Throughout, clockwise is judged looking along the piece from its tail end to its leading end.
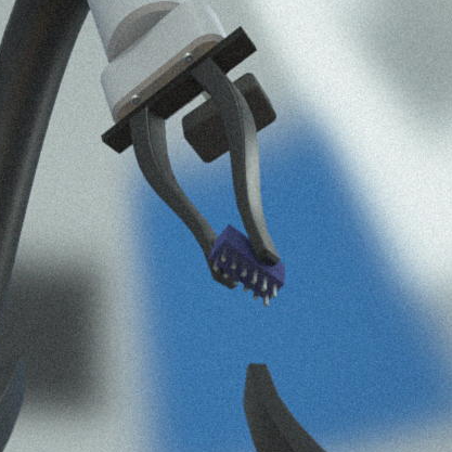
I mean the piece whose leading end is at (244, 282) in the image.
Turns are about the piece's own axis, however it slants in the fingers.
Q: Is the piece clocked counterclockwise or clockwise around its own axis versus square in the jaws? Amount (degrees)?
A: Clockwise, 18.3 degrees
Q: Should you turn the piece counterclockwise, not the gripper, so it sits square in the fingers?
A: Yes
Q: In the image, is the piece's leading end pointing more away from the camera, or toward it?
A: Toward
